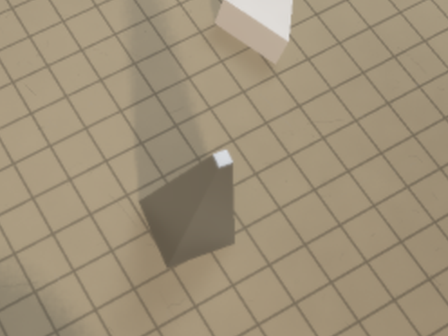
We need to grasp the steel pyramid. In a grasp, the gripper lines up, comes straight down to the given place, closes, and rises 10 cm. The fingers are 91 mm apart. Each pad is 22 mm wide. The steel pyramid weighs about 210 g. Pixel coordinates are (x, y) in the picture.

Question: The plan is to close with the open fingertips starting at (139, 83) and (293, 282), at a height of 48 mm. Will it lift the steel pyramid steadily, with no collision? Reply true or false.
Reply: true
